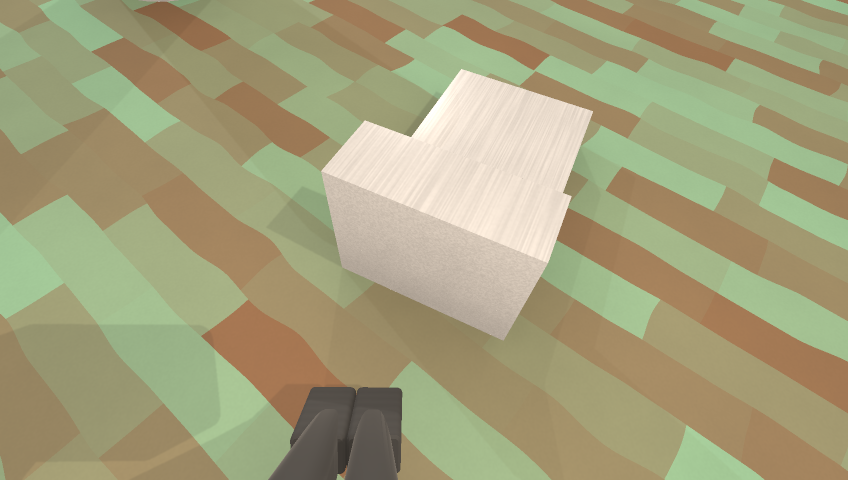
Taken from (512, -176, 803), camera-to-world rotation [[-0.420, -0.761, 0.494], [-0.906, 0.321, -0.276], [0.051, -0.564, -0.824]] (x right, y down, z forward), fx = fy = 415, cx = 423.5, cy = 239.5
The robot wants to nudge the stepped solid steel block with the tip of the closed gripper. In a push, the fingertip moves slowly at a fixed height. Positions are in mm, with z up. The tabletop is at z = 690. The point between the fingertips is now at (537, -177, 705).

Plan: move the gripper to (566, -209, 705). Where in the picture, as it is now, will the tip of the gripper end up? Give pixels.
(432, 255)

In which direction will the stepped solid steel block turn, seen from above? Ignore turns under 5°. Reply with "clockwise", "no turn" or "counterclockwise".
no turn

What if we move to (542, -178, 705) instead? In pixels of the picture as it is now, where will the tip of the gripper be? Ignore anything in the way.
(357, 380)
